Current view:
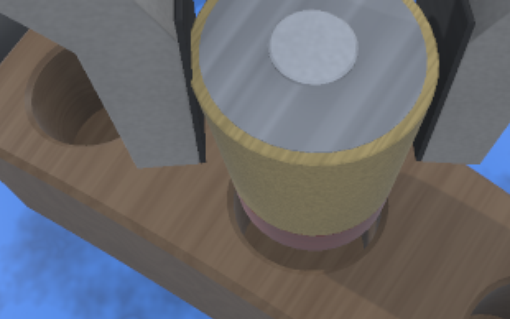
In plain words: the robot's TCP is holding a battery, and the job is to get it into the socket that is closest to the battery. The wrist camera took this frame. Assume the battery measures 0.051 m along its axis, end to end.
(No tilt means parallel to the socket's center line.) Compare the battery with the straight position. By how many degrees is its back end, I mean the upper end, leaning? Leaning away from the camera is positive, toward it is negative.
-8°
